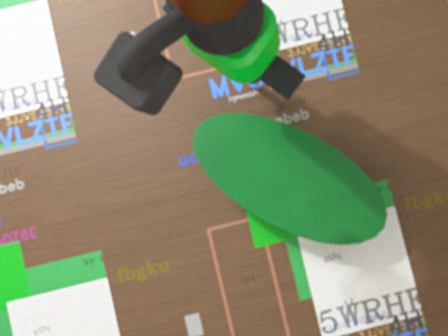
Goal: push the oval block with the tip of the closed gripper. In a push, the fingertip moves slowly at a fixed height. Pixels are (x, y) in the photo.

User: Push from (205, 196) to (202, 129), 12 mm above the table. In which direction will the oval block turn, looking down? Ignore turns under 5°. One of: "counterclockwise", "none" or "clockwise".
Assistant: clockwise
